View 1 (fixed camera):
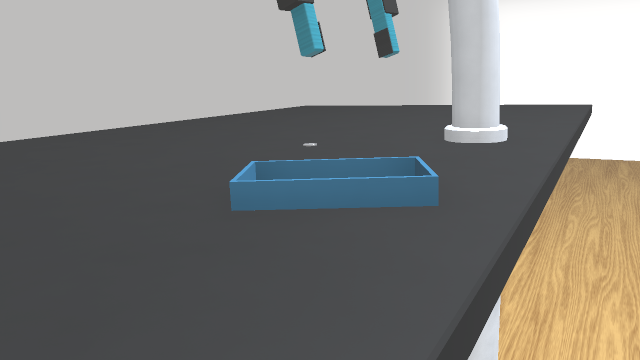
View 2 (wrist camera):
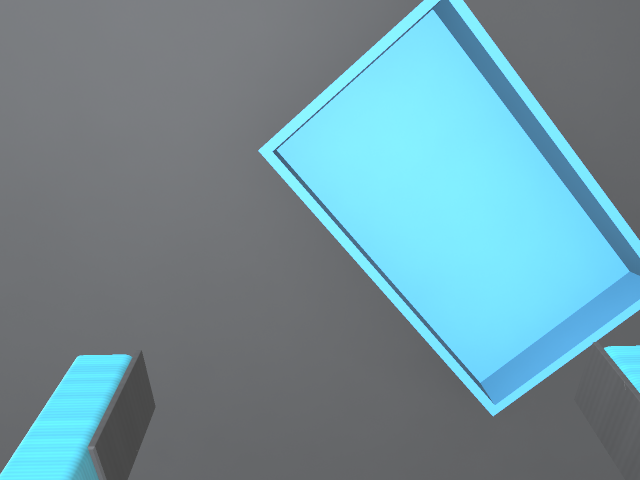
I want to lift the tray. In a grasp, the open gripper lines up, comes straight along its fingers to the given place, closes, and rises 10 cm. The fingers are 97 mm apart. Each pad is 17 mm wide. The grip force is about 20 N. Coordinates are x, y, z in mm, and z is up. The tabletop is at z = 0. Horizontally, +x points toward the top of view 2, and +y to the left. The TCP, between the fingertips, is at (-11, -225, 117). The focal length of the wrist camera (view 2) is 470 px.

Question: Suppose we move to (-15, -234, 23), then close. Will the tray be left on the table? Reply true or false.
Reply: true

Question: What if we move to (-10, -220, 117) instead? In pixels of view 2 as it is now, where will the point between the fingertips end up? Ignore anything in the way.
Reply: (341, 374)

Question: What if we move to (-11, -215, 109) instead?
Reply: (322, 358)

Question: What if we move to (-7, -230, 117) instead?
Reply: (388, 360)

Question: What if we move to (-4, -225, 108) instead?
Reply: (362, 331)

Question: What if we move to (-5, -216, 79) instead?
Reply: (322, 295)

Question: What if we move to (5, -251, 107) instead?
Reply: (471, 293)

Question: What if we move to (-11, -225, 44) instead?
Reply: (346, 277)
